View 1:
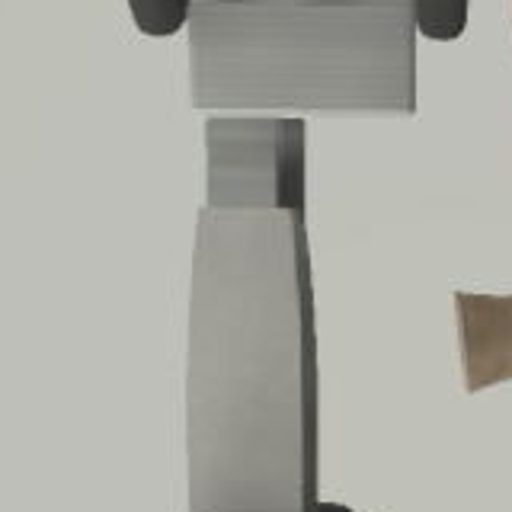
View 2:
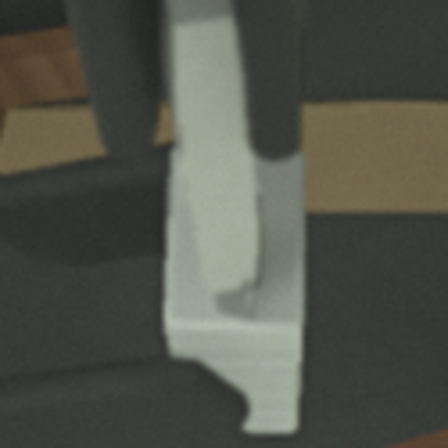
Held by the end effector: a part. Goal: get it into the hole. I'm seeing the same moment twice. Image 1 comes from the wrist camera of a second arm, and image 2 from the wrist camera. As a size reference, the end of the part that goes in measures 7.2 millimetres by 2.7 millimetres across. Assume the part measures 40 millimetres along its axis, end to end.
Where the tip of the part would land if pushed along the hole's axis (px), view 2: (228, 282)
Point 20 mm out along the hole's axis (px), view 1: (308, 402)
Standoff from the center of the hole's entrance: 0.2 mm
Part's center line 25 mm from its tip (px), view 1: (253, 476)
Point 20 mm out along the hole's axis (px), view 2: (230, 99)
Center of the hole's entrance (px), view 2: (236, 235)
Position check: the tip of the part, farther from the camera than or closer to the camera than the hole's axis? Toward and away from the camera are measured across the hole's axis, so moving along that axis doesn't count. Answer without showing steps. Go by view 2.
Closer
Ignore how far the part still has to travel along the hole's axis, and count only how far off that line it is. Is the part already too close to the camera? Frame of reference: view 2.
Yes
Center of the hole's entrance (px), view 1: (307, 115)
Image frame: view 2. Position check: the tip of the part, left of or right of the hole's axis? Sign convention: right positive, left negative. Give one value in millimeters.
-0.8
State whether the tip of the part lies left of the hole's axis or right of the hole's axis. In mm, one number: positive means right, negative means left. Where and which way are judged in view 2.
-0.8
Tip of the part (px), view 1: (250, 117)
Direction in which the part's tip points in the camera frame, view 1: [0.01, -0.98, -0.18]
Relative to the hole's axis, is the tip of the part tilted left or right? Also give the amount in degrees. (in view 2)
Right, 1.4°
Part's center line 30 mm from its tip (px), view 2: (203, 69)
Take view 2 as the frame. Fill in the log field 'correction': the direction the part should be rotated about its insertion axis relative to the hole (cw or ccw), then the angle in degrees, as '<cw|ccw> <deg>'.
cw 11.8
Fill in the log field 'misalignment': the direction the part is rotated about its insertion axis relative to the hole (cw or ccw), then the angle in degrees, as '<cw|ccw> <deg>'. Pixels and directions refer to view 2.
ccw 11.8
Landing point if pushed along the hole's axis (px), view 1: (250, 114)
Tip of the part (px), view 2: (228, 281)
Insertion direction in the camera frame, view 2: [-0.05, 0.23, 0.97]
